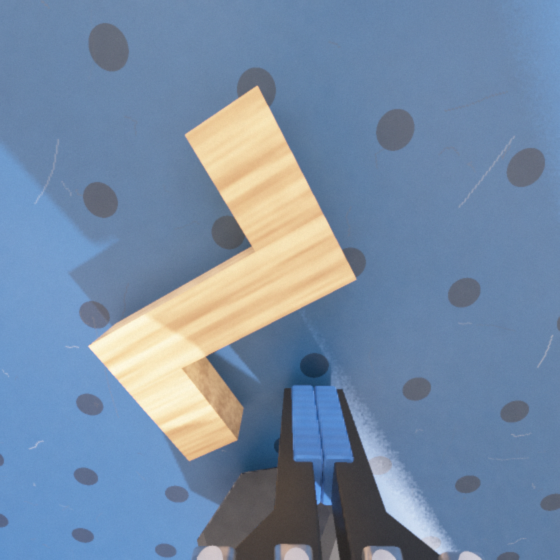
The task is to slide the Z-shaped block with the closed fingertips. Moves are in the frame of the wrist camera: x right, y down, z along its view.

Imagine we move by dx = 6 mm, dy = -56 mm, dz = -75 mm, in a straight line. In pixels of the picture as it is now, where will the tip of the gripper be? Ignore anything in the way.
(489, 130)

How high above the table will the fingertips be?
58 mm

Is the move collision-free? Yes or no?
Yes
